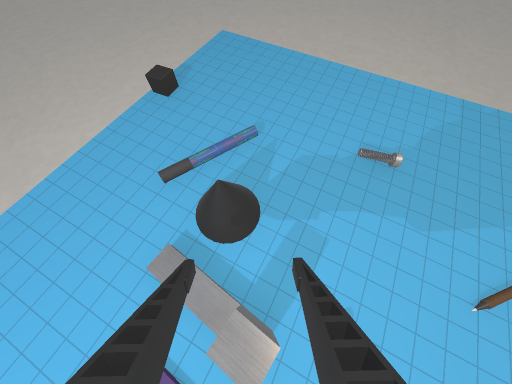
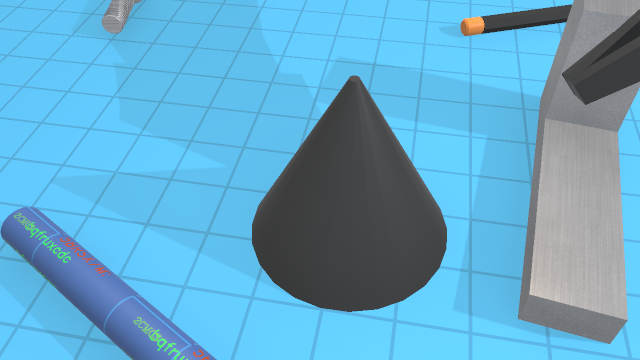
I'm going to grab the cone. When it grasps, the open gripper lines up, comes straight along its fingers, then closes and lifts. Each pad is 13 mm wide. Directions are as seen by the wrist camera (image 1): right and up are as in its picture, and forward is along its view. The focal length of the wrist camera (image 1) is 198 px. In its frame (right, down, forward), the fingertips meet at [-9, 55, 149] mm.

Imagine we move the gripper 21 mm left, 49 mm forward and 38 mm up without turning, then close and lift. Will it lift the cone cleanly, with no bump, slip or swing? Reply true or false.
false

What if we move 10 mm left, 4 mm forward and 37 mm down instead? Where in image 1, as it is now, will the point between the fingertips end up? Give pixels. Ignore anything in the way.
[231, 310]

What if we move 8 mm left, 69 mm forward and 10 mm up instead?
[240, 232]
